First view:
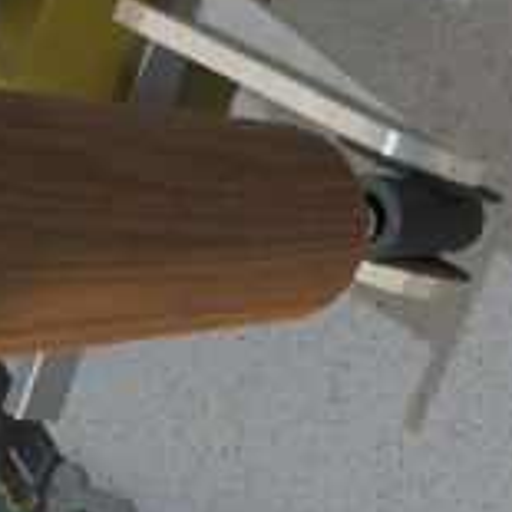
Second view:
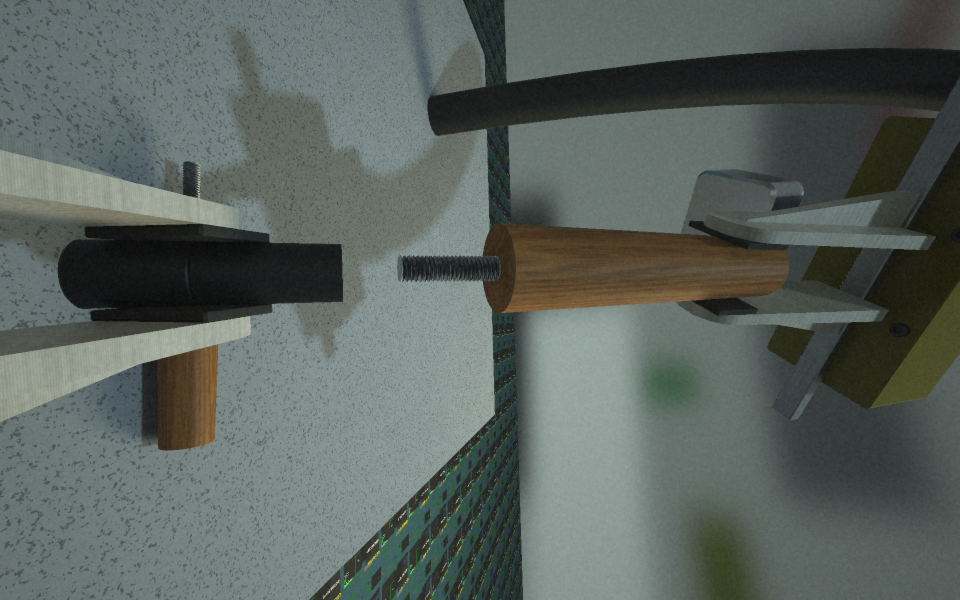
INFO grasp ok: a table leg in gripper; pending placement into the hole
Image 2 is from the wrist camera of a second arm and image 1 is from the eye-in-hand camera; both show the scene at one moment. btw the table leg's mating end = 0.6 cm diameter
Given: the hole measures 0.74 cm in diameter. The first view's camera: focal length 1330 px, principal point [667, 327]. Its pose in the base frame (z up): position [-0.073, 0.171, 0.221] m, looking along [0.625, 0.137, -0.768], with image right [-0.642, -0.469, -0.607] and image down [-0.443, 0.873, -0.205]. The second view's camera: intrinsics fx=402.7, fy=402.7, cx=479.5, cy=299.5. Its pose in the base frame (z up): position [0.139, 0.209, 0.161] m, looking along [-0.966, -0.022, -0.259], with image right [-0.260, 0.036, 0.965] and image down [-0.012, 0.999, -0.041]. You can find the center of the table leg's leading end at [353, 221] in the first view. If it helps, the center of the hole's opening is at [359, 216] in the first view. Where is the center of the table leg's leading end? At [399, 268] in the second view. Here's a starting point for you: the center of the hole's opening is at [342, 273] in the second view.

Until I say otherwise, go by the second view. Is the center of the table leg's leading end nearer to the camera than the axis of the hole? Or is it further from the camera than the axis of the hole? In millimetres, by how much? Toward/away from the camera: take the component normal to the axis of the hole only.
Further, 3.6 mm
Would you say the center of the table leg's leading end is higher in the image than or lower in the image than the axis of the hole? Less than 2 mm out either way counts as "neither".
neither
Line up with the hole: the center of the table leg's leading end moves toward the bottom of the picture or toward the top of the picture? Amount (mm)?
Down, 0.8 mm
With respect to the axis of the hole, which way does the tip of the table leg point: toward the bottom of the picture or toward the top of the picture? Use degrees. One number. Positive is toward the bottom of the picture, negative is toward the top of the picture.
0
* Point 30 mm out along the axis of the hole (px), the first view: [259, 217]
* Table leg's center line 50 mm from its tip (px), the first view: [138, 223]
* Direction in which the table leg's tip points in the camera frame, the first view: [0.13, -0.08, 0.99]
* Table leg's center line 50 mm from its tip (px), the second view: [594, 268]
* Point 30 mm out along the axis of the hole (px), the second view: [484, 272]
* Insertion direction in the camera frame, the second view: [-0.94, 0.03, -0.33]
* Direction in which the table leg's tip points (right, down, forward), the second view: [-0.94, 0.03, -0.33]
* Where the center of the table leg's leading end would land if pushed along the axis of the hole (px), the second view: [341, 268]
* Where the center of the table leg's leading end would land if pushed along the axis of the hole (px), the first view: [386, 221]
